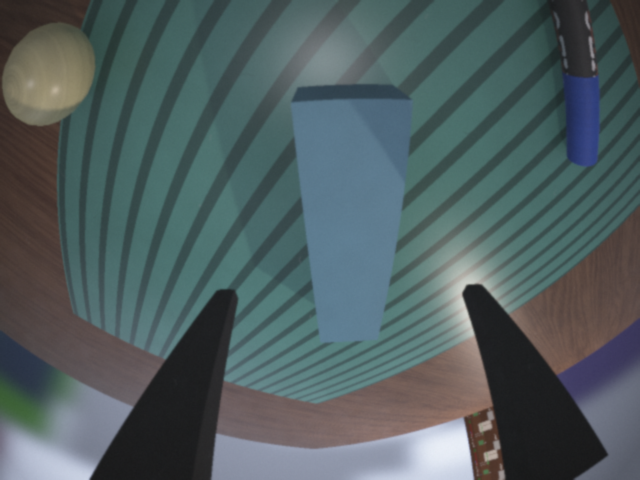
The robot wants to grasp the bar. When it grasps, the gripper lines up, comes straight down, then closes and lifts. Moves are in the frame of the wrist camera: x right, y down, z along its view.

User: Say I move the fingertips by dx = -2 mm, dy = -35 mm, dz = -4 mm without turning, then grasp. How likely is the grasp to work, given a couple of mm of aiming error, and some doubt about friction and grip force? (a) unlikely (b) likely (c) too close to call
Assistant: b
